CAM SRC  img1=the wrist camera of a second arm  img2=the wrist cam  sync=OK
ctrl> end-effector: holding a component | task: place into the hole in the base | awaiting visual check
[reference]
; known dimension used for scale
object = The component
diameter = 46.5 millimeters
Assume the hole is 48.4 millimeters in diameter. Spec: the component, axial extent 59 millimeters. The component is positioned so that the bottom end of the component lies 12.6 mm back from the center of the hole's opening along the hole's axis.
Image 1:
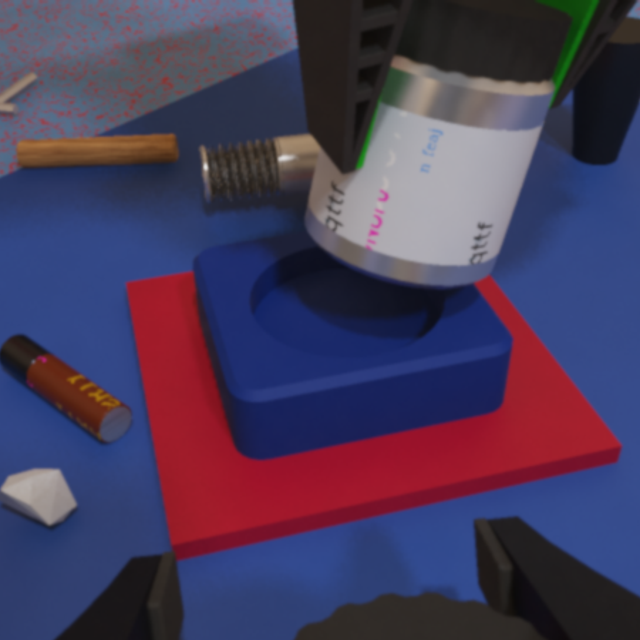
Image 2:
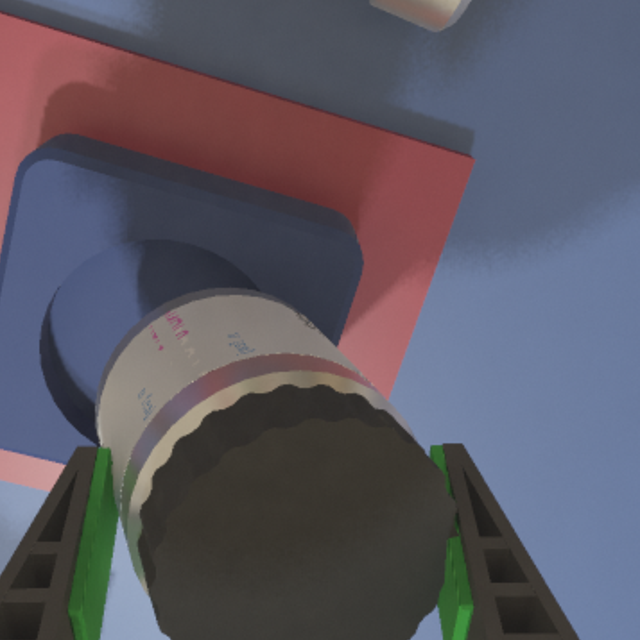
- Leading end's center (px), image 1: [397, 246]
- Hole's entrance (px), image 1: [346, 295]
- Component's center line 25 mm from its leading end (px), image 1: [424, 147]
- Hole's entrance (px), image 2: [162, 357]
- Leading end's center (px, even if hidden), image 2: [218, 402]
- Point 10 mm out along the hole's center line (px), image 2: [156, 376]
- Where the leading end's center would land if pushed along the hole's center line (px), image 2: [221, 377]
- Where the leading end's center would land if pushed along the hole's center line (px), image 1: [395, 289]

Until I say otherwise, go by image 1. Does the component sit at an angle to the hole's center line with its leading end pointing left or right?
Left

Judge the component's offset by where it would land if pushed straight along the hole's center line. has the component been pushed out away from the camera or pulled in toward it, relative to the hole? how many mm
pushed out away from the camera, 3.3 mm

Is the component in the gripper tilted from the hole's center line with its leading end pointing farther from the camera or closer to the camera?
Closer

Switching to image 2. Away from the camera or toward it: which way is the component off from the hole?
away

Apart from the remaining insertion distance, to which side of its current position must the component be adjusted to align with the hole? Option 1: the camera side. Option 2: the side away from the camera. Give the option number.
1
